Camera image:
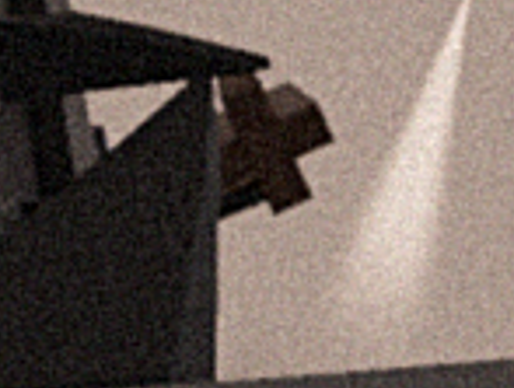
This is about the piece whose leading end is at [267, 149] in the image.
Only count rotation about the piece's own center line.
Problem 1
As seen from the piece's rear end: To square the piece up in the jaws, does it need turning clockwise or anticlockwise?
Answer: Anticlockwise
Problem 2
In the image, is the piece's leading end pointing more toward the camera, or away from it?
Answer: Toward
